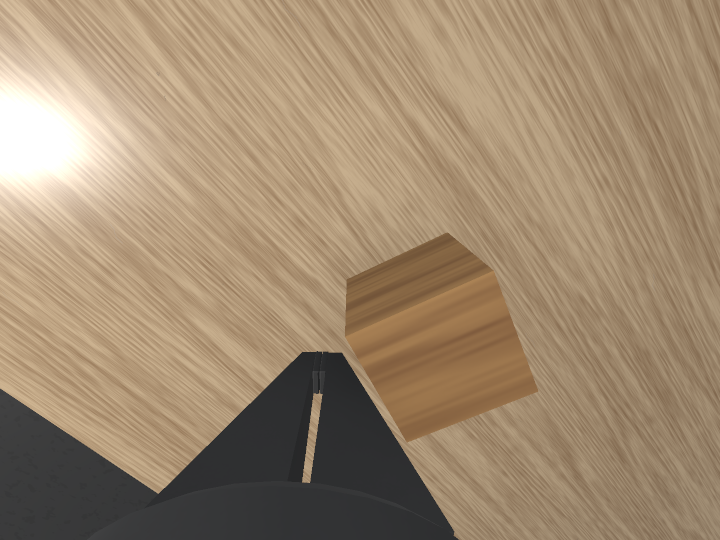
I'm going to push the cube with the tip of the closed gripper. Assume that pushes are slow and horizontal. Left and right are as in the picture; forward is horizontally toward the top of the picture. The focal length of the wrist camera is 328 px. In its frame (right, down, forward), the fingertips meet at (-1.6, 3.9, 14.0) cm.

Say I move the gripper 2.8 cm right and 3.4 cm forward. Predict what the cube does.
It slides, and turns clockwise by about 30° (seen from above).

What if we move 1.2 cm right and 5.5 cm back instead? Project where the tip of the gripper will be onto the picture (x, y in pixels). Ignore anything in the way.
(350, 456)
